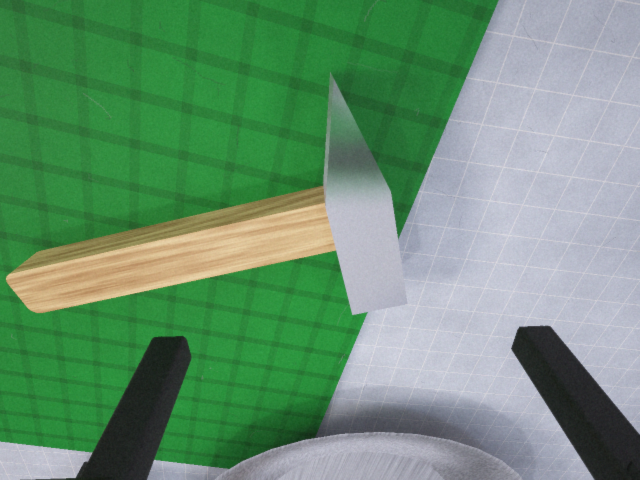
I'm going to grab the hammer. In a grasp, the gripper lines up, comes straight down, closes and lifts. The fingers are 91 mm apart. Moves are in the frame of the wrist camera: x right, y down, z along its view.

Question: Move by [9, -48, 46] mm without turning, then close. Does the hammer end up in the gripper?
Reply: Yes

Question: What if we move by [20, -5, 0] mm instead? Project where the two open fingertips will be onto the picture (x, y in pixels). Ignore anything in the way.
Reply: [261, 326] and [580, 317]
